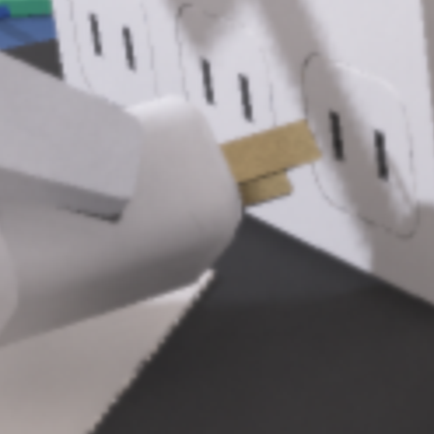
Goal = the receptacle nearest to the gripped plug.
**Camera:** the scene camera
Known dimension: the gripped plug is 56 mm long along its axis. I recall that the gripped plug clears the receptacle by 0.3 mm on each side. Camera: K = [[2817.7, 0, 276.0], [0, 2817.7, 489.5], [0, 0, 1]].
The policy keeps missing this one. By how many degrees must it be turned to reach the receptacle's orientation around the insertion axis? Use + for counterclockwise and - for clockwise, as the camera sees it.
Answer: -37.4°

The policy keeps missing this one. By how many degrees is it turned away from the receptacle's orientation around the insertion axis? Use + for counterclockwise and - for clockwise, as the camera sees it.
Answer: 37.4°

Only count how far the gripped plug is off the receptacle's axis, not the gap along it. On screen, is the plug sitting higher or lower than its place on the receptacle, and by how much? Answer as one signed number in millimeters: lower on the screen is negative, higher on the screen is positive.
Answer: +1.1 mm
